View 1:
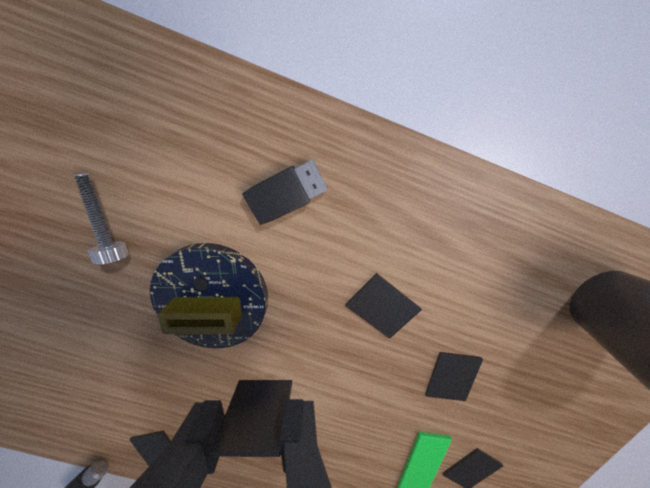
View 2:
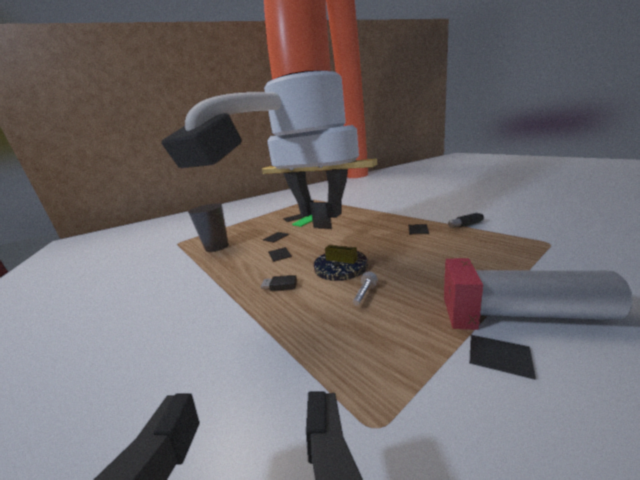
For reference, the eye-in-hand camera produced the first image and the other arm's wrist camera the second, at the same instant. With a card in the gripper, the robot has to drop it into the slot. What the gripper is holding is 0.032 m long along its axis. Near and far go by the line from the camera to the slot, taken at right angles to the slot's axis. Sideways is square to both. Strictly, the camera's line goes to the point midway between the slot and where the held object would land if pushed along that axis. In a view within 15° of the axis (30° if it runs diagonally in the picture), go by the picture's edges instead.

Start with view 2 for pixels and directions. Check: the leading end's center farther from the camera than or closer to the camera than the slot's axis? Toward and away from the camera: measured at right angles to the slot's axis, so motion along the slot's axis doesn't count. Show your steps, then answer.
View 2: leading end at [322, 228], slot at [340, 247]
View 1: leading end at [265, 381], slot at [195, 324]
Let g be the gap along the axis, d the offset away from view 2's camera, and s the offset to the right in view 2
s ≈ -16.4 mm
In view 2 it looks 24.3 mm out along the axis: 0.91 g + 0.41 d + 0.01 s = 24.3
In view 1 it looks 39.5 mm across the axis (right is positive): 0.93 d - 0.37 s = 39.5
Solving: g = 10.7 mm, d = 35.9 mm
Answer: farther

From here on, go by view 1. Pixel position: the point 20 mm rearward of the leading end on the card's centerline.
[254, 422]

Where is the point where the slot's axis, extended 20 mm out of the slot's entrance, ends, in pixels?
[173, 355]

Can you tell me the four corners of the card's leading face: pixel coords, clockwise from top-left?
[238, 379], [292, 379], [292, 383], [239, 383]

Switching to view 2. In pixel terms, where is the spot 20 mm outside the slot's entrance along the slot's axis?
[338, 230]

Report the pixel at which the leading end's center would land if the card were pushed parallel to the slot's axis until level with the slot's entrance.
[323, 237]

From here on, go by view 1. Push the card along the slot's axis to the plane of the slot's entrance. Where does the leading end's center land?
[270, 363]
